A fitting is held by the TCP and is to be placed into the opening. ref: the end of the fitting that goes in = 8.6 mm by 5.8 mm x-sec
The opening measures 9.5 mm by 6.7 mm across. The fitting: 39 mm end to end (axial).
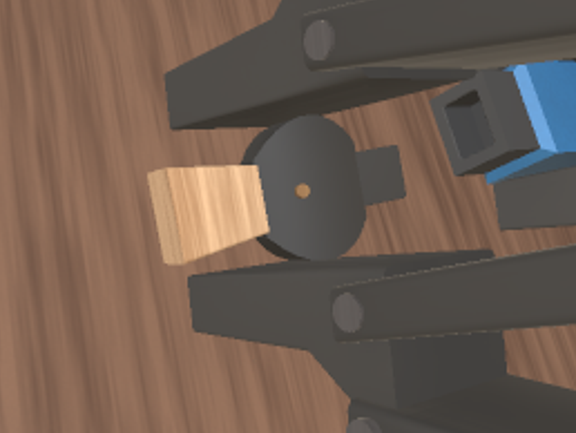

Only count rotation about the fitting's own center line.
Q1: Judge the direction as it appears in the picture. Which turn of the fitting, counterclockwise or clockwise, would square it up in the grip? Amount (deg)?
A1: 1 deg counterclockwise
